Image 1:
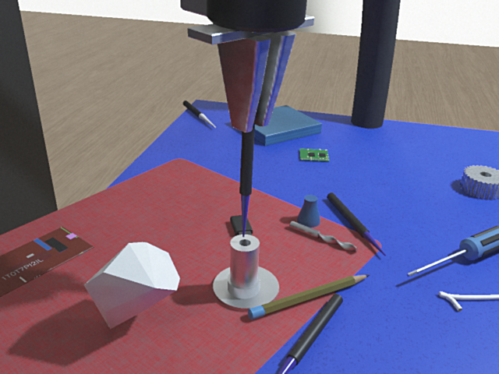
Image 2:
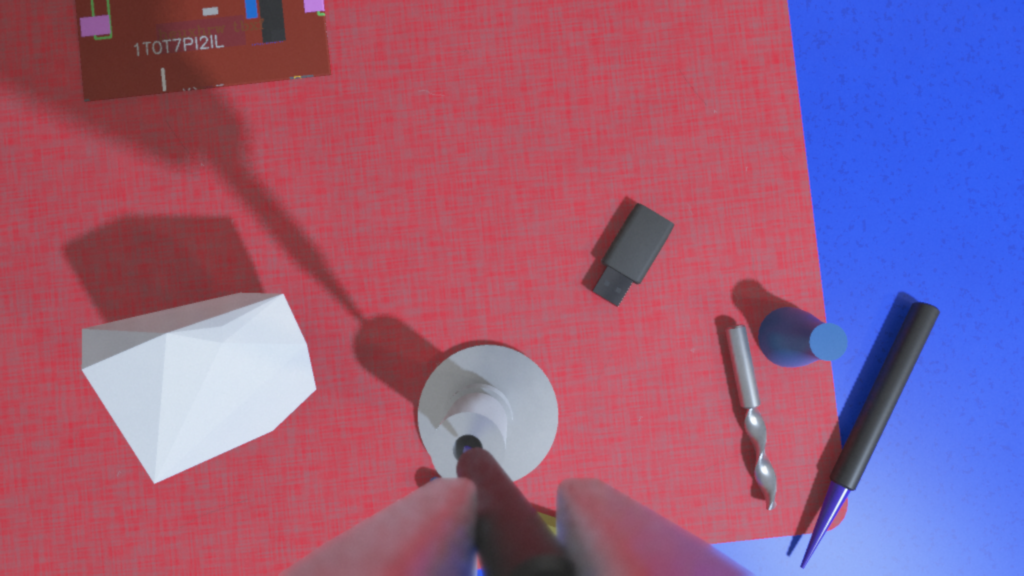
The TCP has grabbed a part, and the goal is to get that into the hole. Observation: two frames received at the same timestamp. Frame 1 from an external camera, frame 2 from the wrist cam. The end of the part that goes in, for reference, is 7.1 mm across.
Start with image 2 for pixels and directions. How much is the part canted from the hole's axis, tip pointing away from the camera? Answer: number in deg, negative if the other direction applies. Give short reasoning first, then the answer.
Tip at (466, 448)
50 mm back along its center line: (481, 479)
If it were straight, that would be at (443, 513)
The difference has a component of 42.9 px towards the camera
At about 4.87 px/mm, that's 42.9 / 4.87 = 8.8 mm
Its back end leans asin(8.8 / 50) = 10° that way, so its tip points away from the camera
So: 10
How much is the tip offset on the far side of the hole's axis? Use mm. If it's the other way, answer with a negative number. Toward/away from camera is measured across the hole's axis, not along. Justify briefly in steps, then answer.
Image 2: tip at (466, 448), hole at (467, 449)
Image 1: tip at (243, 236), hole at (244, 242)
Let g be the gap along the axis, d the offset away from image 2's camera, and s the offset to the right in image 2
s ≈ -0.6 mm
In image 2 it looks -0.3 mm out along the axis: 0.27 g + 0.96 d + 0.01 s = -0.3
In image 1 it looks 4.6 mm out along the axis: 0.81 g - 0.52 d + 0.26 s = 4.6
Solving: g = 4.8 mm, d = -1.7 mm
So: -1.7
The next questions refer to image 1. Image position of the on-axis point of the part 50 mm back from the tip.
(246, 176)
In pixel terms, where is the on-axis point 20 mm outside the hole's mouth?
(245, 221)
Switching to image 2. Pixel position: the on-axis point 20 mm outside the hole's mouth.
(461, 469)
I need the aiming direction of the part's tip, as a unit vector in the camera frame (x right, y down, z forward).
[-0.16, 0.16, 0.97]
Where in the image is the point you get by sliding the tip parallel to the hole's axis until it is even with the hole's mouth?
(467, 444)
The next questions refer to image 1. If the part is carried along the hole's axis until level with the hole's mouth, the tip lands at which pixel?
(243, 241)
